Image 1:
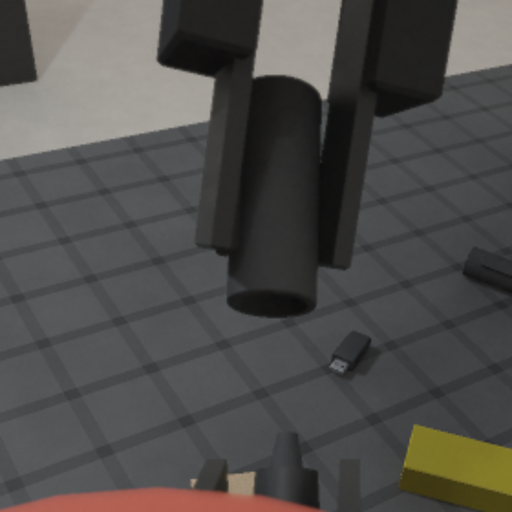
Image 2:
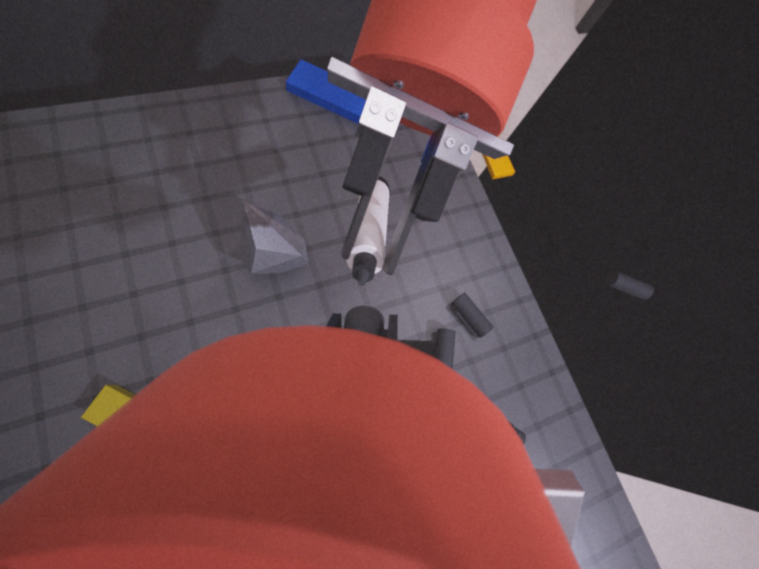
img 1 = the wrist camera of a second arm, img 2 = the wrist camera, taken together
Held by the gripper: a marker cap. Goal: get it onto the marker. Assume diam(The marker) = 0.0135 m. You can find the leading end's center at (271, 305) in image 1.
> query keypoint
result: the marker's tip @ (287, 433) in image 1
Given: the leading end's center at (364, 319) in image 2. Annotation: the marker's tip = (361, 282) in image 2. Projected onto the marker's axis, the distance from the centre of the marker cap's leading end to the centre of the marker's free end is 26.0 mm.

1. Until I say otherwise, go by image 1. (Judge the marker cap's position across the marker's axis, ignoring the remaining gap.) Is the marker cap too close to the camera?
Yes.
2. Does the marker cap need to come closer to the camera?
No.
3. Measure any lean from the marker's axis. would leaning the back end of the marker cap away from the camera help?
yes
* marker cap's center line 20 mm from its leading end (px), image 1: (275, 212)
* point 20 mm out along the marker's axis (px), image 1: (289, 335)
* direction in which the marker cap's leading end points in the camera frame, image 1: [-0.02, 0.98, -0.19]
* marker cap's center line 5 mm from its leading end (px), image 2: (363, 327)
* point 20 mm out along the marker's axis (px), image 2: (358, 310)
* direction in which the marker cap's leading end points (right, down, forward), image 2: [0.06, -0.63, 0.78]
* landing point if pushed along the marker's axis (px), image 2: (369, 283)
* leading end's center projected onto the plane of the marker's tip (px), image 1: (268, 432)
